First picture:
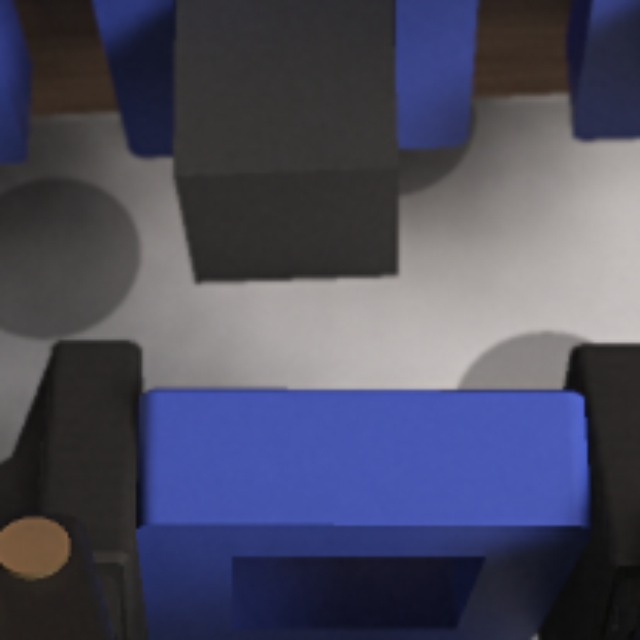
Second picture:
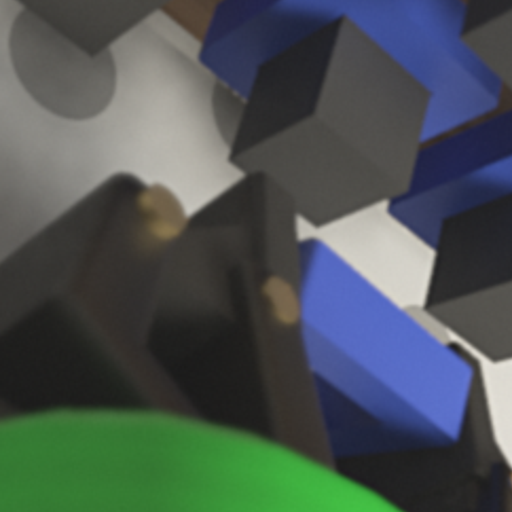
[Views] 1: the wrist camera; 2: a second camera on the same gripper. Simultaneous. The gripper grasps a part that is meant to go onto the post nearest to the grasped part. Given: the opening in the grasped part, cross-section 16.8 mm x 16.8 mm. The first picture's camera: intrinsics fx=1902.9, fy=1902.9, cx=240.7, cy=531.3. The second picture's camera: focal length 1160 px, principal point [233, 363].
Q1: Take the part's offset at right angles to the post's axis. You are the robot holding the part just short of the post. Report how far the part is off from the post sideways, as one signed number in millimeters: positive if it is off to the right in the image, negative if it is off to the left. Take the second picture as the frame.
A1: +3.7 mm

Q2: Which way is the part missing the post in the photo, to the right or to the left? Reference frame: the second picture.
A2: It's missing it to the right.

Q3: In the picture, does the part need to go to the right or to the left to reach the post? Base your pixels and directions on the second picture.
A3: It needs to go to the left.

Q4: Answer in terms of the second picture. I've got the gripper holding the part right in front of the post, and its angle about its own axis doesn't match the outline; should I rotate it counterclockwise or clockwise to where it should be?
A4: Rotate it 4.8° counterclockwise.

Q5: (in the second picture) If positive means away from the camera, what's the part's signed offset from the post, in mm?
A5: +1.7 mm

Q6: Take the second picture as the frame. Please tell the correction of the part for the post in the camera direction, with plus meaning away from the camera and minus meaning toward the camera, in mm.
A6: -1.7 mm
